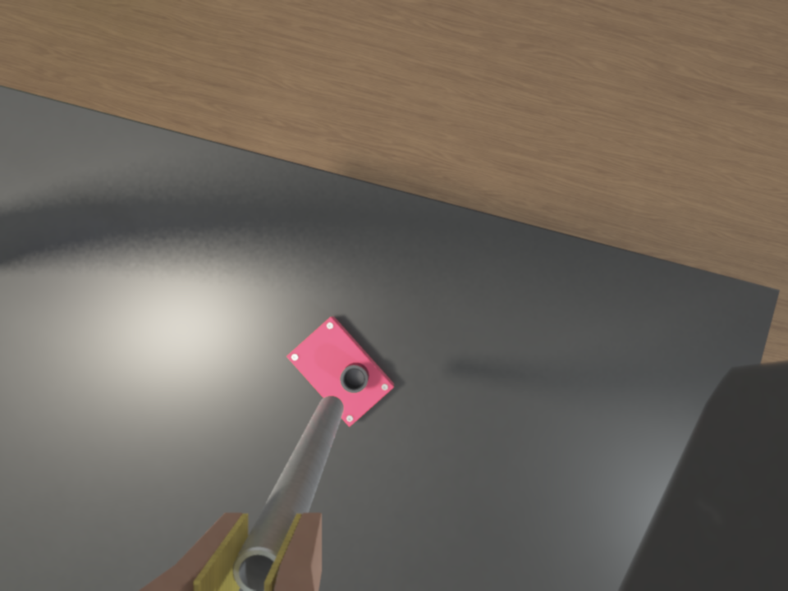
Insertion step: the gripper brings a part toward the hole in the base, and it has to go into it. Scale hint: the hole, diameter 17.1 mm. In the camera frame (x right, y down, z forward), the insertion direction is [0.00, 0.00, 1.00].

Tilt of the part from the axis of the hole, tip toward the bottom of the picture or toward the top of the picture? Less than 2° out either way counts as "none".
up
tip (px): (331, 407)
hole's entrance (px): (353, 379)
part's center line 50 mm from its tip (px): (313, 449)
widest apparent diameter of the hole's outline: 21 px
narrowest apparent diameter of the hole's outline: 20 px
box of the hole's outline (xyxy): [343, 369, 364, 389]
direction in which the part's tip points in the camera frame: [0.00, -0.11, 0.99]
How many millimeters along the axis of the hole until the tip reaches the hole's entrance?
Can't tell exactly from nearly end-on: roughly 62 to 95 mm. A look from the side would settle it.
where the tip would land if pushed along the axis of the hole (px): (349, 378)
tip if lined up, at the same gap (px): (337, 409)
